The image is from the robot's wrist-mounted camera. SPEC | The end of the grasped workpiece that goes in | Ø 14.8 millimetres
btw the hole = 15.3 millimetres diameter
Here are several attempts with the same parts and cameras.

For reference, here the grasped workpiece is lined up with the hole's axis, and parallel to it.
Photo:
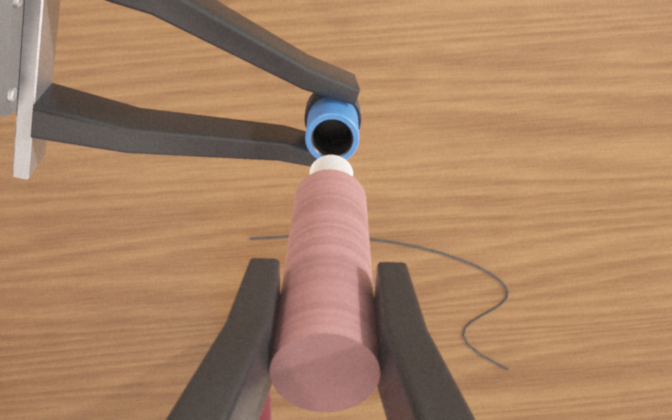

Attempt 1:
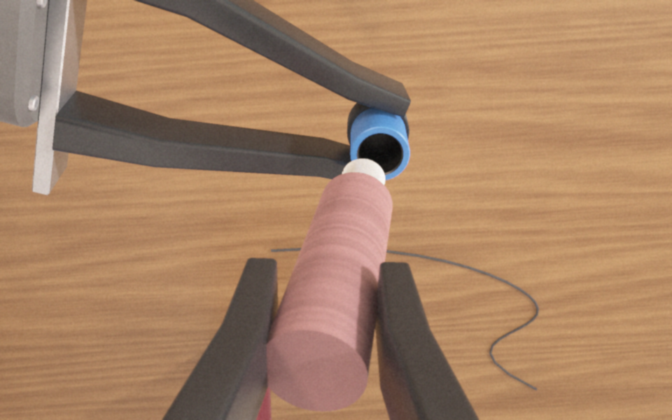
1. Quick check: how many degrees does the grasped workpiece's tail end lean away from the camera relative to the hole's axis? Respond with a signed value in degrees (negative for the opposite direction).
-1
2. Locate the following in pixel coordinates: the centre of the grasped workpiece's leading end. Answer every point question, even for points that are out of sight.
[363, 177]
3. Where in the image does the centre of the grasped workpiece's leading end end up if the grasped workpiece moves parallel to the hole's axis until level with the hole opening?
[363, 165]
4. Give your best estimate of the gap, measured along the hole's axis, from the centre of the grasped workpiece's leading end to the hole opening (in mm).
10 mm

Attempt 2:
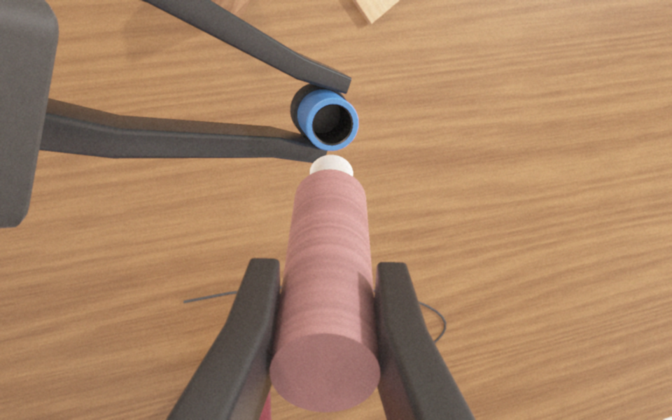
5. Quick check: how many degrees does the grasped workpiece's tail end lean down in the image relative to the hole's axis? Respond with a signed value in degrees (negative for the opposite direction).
9
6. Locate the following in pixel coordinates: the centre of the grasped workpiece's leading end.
[331, 173]
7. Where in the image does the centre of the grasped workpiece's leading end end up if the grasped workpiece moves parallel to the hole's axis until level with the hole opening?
[313, 150]
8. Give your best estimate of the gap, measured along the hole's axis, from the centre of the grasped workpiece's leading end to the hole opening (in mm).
31 mm

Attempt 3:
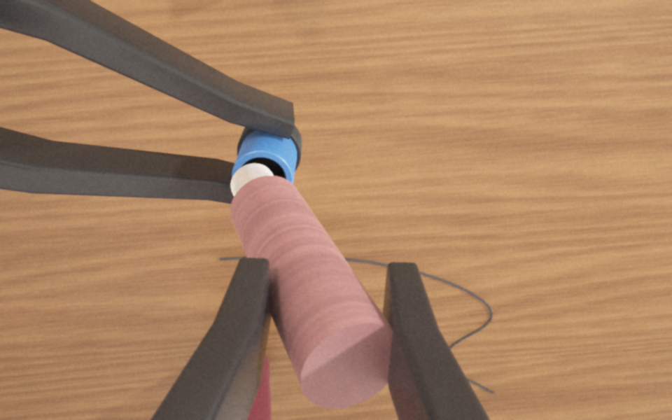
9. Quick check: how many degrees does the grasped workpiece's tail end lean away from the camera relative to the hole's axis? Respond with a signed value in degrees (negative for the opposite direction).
-8
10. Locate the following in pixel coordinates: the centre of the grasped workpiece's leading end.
[252, 182]
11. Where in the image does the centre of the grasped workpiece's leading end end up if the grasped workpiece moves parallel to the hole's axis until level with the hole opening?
[253, 178]
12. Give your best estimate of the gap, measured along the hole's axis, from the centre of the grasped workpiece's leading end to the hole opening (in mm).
3 mm

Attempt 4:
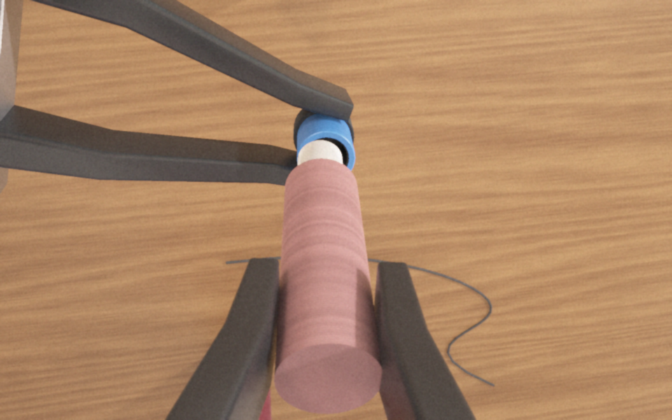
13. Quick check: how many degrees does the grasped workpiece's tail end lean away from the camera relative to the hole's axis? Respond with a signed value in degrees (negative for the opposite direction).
6
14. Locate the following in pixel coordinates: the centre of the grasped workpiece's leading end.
[319, 158]
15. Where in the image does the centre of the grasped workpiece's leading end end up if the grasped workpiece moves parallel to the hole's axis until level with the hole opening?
[318, 145]
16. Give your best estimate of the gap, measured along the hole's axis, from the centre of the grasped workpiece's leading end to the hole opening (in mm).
12 mm

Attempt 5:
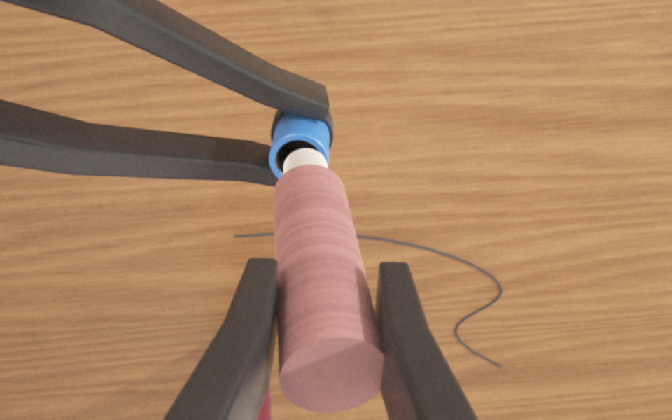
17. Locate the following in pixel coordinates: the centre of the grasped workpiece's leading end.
[305, 167]
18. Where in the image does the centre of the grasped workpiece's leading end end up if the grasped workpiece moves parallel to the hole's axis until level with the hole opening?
[306, 157]
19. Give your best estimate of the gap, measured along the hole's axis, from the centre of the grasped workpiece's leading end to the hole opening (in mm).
7 mm

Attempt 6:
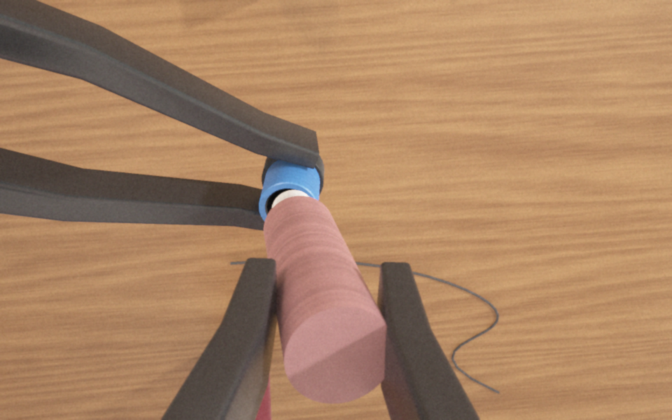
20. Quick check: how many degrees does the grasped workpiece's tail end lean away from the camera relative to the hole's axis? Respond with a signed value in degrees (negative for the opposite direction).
-14
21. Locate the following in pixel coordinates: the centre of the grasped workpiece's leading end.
[292, 209]
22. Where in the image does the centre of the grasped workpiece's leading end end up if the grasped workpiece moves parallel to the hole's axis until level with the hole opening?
[293, 206]
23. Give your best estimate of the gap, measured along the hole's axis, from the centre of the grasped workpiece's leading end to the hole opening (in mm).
2 mm

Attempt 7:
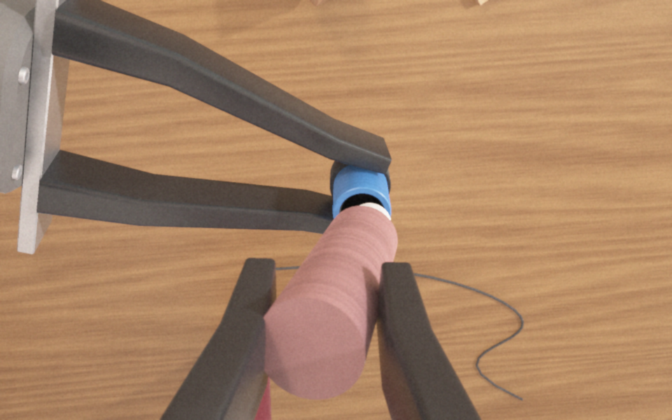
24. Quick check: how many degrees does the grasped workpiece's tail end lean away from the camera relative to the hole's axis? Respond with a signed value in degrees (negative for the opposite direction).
-16
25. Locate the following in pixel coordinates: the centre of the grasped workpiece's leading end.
[370, 223]
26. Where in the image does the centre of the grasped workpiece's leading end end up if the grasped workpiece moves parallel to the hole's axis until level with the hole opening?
[369, 214]
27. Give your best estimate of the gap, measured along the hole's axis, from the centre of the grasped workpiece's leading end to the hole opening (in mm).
6 mm
